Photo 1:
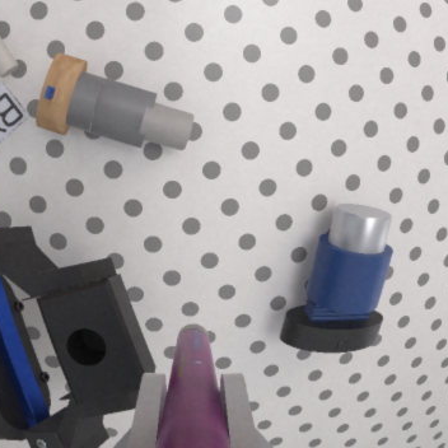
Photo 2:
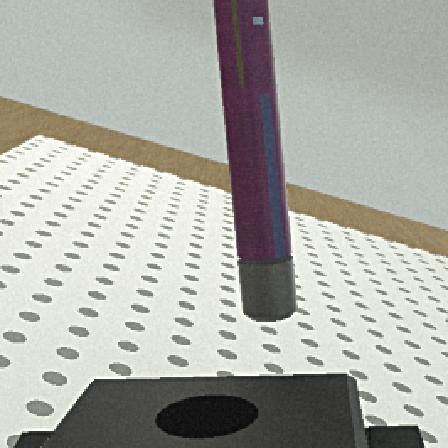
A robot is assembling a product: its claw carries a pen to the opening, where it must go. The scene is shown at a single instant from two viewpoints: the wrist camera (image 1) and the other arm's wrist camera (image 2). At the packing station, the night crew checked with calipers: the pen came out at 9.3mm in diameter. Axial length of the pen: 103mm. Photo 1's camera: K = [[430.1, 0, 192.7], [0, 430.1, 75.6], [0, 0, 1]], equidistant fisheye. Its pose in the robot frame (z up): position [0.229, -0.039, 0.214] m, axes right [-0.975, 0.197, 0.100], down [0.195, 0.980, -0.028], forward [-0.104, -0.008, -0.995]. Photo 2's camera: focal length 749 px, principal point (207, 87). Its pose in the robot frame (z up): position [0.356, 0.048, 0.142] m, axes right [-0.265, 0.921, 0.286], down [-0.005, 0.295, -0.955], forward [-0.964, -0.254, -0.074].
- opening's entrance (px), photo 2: (206, 415)
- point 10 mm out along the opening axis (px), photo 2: (200, 333)
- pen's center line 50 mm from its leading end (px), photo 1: (193, 385)
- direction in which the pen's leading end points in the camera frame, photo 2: [0.09, 1.00, -0.01]
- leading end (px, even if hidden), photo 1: (193, 337)
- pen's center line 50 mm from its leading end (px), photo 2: (242, 15)
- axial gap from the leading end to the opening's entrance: 2.6 mm
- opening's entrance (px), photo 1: (86, 347)
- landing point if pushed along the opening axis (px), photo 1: (193, 335)
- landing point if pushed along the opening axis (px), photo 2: (271, 331)
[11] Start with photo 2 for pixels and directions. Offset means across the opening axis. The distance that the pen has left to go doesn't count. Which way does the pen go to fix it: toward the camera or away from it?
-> Toward the camera, 32.1 mm.
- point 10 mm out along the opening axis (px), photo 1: (78, 354)
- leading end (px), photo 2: (270, 315)
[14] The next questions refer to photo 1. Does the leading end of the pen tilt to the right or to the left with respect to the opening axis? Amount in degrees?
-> right, 1°
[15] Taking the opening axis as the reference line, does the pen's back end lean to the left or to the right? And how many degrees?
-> left, 1°
